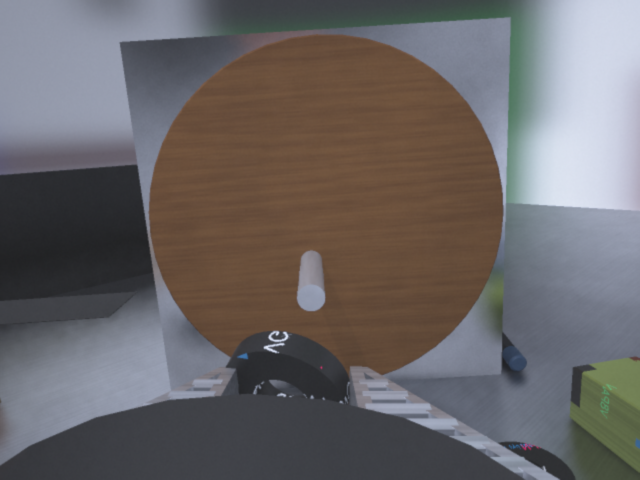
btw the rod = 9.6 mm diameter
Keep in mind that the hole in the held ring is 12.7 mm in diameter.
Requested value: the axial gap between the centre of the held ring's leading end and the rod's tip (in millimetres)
46.3

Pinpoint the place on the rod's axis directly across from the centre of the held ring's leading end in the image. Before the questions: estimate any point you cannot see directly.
[310, 363]

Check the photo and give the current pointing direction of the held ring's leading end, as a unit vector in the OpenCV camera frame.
[0.24, -0.50, 0.83]

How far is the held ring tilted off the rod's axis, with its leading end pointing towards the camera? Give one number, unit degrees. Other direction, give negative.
+20

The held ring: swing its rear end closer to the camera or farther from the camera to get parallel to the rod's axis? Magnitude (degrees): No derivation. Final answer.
20° closer

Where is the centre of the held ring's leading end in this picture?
[290, 377]

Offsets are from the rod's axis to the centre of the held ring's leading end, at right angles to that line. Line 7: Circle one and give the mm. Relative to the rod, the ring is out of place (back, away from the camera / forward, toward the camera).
Back, away from the camera, 3.8 mm

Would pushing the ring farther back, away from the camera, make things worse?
Yes

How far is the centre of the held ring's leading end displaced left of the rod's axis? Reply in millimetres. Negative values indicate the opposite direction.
+4.7

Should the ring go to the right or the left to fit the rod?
It should go to the right.

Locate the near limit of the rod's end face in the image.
[311, 284]

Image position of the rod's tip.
[311, 298]

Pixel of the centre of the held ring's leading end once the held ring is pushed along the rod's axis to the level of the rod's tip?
[297, 307]

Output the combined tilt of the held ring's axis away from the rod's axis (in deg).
24
